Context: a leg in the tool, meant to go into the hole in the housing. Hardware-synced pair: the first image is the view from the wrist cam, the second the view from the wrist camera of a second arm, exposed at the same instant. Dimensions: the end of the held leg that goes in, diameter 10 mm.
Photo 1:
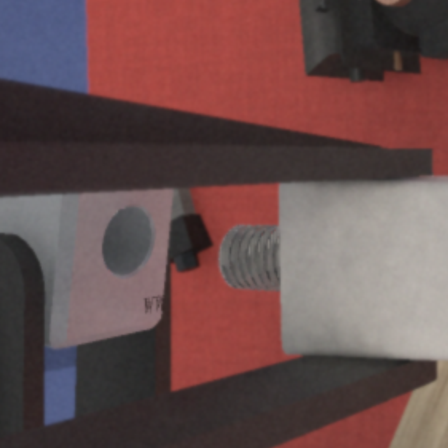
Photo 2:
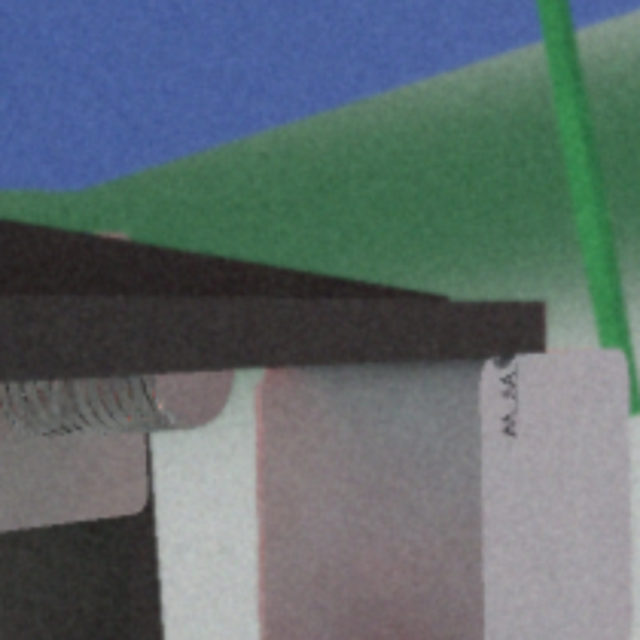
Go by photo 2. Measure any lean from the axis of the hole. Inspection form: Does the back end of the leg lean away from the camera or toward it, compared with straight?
The back end leans 9° away from the camera.

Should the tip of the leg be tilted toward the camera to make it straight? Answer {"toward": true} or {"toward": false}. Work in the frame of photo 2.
{"toward": false}

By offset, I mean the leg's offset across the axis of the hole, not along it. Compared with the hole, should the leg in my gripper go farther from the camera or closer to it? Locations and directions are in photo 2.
It should go farther from the camera.

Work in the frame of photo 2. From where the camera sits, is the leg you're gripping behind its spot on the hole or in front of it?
In front

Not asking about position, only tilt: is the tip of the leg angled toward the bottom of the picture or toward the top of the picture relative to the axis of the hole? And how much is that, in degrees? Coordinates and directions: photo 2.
2° up

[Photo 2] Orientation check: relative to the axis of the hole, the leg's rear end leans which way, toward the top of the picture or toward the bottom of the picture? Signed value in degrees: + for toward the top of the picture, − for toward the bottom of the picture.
-2
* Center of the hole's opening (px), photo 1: [129, 241]
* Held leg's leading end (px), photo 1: [238, 256]
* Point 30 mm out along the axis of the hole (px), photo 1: [297, 276]
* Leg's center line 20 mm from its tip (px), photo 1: [348, 260]
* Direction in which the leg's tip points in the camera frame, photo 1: [-0.89, 0.02, 0.47]
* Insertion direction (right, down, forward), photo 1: [-0.90, -0.13, 0.42]
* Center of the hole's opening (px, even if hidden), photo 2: [350, 490]
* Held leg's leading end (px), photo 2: [195, 367]
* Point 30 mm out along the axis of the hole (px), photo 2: [26, 486]
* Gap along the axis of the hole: 1.3 cm
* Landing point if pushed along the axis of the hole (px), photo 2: [341, 365]
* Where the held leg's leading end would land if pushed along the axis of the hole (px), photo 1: [171, 243]
